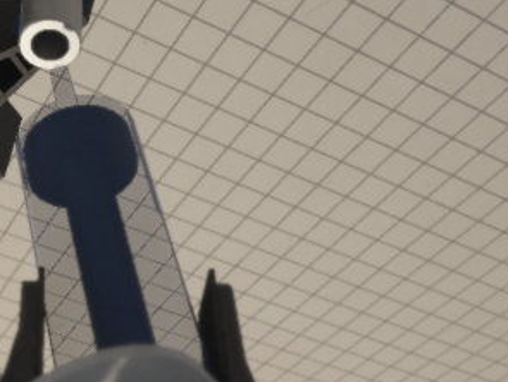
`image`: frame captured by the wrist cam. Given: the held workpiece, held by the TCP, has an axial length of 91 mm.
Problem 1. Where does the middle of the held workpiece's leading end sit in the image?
(59, 71)
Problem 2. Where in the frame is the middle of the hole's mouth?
(49, 45)
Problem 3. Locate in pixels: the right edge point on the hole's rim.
(70, 46)
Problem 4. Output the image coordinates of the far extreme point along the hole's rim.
(49, 61)
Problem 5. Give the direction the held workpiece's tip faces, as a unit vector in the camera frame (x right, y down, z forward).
[-0.16, -0.77, 0.62]
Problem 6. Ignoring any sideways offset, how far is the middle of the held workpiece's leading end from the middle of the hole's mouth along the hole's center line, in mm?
6.9 mm
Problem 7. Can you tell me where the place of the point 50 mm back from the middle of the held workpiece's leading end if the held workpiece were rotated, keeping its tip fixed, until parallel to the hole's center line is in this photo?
(54, 284)
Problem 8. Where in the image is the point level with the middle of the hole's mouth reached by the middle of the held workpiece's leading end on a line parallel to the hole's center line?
(59, 48)
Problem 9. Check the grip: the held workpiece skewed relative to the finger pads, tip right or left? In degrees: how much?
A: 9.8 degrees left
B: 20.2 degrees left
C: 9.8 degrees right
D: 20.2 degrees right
A
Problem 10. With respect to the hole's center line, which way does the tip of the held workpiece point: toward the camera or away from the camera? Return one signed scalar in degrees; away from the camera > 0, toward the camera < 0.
+0.8
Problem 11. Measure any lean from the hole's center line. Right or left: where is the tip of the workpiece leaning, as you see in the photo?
left
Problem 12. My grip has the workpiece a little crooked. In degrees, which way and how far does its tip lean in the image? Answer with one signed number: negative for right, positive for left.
9.8°
